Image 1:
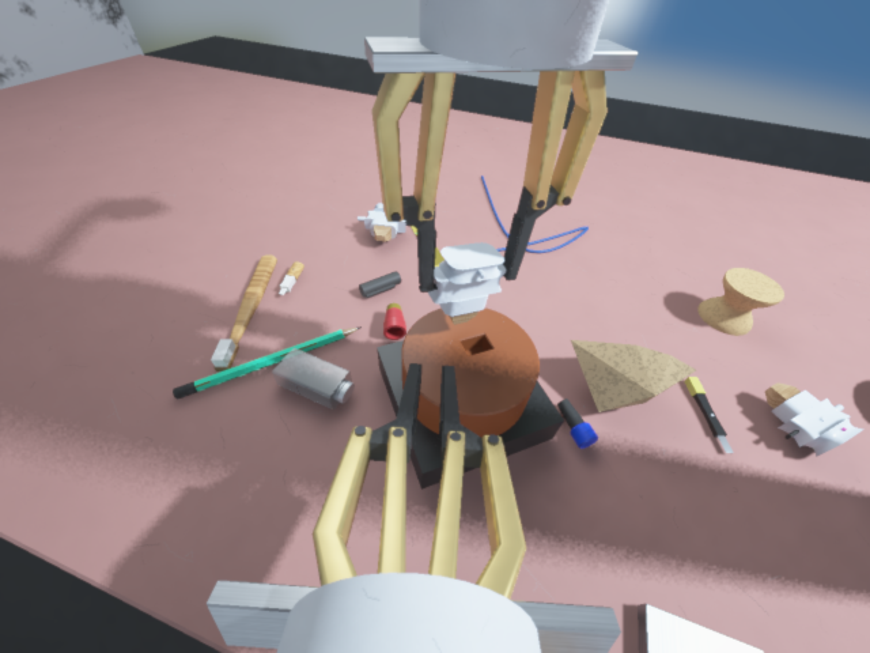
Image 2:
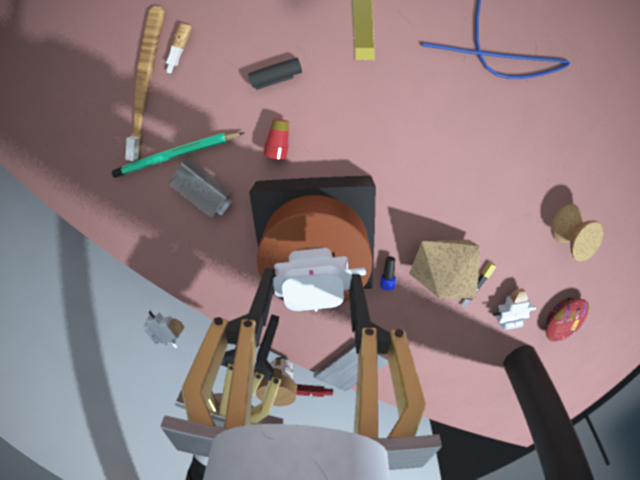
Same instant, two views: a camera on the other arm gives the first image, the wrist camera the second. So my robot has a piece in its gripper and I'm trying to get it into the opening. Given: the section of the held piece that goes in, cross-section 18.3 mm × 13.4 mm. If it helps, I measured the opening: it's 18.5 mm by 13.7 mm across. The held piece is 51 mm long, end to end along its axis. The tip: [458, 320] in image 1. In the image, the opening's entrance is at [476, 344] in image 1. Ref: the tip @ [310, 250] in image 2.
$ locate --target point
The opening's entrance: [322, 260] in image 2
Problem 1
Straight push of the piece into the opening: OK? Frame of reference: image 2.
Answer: No. Tilt the piece's tail end 4.8 deg left and 3.0 deg away from the camera, pivoting on its tip. Shift the piece 9.4 mm right and 14.8 mm away from the camera. Then slide it straight in.
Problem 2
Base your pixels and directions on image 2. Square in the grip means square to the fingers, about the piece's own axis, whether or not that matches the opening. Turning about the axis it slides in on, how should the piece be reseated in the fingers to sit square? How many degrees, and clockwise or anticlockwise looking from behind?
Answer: 8.5 degrees clockwise
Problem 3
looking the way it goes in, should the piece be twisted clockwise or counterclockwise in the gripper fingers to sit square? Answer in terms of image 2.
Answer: clockwise
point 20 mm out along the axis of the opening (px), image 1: [480, 324]
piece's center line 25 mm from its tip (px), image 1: [464, 290]
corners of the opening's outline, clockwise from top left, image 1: [460, 340], [484, 333], [493, 348], [468, 355]
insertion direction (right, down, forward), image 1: [-0.05, 0.67, 0.74]
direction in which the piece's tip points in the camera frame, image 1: [-0.12, 0.72, 0.69]
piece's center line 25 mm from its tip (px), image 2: [311, 269]
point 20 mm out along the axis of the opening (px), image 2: [321, 276]
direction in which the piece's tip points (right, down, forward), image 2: [-0.05, -0.44, 0.89]
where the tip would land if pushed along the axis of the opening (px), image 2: [310, 243]
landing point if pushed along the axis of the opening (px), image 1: [456, 330]
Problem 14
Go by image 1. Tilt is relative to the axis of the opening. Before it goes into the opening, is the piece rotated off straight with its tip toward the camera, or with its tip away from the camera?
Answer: It's rotated with its tip toward the camera.
